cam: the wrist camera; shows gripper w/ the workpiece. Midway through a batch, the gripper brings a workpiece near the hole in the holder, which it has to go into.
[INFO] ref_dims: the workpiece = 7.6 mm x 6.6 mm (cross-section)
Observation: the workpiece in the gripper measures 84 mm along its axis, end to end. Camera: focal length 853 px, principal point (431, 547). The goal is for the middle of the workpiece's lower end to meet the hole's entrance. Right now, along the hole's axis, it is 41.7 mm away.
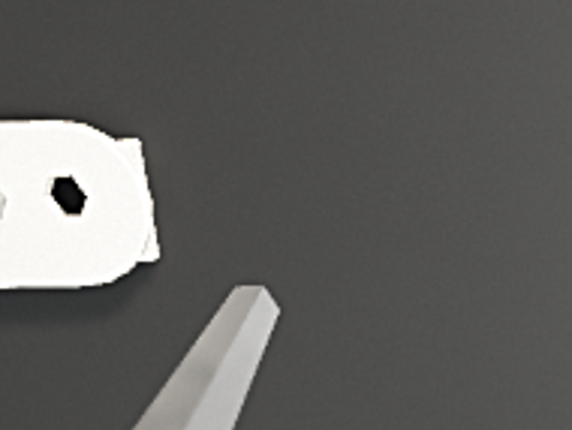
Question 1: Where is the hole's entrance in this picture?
(64, 197)
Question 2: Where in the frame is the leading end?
(252, 309)
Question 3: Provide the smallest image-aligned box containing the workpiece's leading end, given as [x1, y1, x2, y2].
[230, 288, 274, 330]
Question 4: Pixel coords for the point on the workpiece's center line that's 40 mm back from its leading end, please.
(208, 390)
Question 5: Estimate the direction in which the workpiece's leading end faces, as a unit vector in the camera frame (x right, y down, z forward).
[-0.08, -0.45, 0.89]
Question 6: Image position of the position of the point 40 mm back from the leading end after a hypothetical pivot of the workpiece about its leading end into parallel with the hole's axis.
(179, 412)
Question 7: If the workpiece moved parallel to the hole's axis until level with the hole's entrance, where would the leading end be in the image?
(294, 251)
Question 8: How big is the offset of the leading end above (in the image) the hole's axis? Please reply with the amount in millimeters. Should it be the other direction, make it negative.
-9
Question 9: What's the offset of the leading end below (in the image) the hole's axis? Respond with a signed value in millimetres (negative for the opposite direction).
9
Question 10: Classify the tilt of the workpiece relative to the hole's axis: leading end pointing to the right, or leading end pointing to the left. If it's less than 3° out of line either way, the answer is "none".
Left
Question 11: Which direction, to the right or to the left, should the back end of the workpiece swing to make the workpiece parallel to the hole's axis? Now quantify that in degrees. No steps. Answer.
Left, 5°
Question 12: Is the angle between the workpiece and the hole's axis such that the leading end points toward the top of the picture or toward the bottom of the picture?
Down
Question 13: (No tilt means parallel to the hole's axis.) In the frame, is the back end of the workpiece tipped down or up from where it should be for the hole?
up
